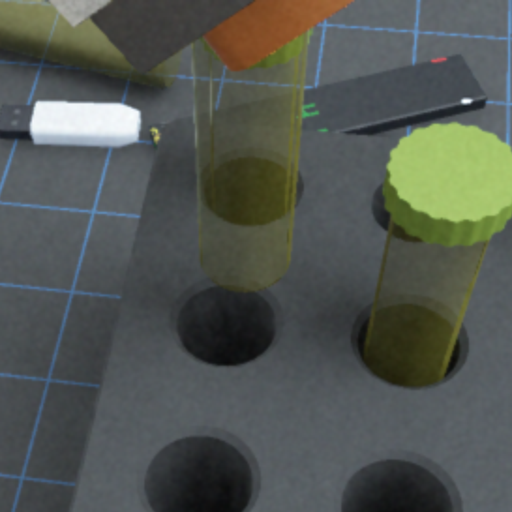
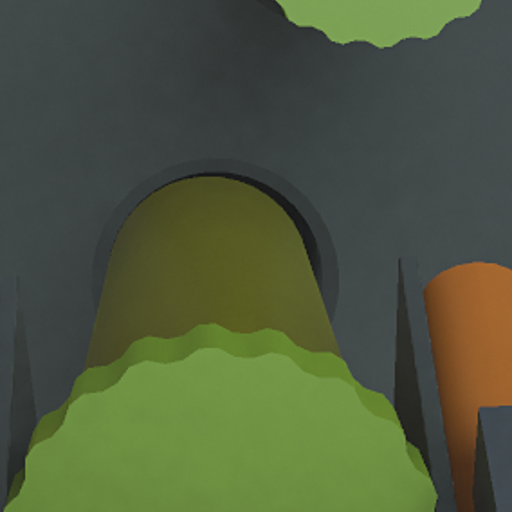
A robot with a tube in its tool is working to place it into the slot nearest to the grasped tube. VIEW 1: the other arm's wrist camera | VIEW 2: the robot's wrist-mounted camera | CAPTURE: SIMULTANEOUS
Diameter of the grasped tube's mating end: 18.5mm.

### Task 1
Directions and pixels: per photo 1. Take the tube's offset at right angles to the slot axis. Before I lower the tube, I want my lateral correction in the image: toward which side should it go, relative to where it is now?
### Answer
The left.
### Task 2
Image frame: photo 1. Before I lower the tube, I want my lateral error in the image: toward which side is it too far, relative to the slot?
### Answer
The right.
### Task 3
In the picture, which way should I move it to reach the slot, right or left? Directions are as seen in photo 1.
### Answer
left
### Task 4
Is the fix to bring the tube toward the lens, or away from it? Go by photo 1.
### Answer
Toward the lens, 1.5 mm.
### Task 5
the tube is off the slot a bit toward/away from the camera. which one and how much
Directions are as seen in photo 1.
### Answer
away, 1.5 mm
